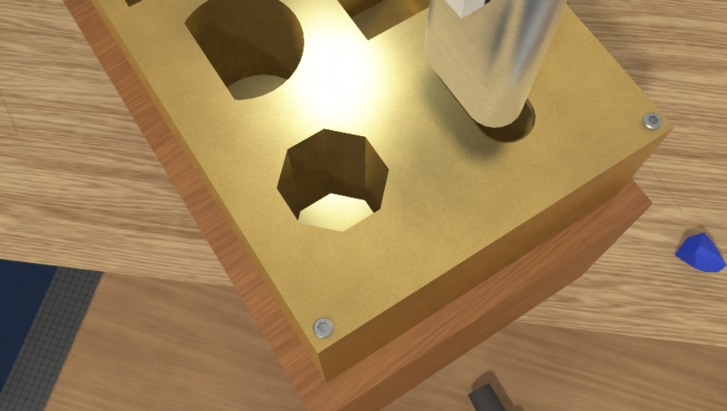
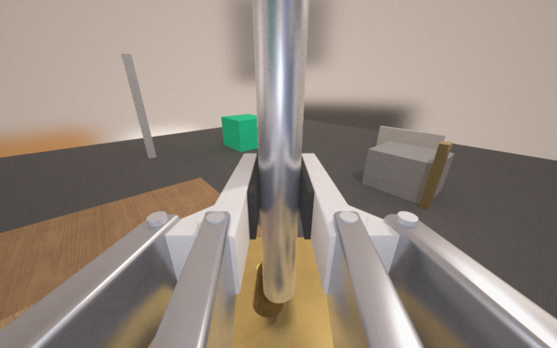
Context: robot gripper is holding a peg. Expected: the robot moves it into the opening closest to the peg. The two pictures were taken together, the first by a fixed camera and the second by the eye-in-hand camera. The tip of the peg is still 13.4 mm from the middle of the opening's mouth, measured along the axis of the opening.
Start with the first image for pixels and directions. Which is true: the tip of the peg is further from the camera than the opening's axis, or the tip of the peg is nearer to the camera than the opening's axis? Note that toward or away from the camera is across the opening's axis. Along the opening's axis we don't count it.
nearer
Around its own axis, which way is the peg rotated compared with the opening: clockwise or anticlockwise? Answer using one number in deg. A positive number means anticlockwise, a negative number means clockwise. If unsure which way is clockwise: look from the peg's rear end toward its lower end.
0
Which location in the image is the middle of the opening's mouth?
(484,90)
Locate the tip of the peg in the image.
(472,75)
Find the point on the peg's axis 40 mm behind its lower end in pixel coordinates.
(491,1)
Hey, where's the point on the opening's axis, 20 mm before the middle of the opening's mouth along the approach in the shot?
(493,59)
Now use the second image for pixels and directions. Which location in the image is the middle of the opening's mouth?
(269,283)
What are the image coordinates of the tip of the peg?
(278,271)
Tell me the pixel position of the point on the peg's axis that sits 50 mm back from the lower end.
(279,206)
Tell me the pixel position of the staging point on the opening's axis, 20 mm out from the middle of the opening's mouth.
(269,262)
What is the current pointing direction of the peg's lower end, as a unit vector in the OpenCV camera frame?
[0.00, 0.92, 0.40]
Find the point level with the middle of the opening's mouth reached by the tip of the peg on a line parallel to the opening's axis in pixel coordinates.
(278,285)
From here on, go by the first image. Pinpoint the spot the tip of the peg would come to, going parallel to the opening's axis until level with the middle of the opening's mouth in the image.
(467,95)
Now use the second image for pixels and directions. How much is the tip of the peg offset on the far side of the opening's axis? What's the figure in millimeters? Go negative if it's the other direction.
-2
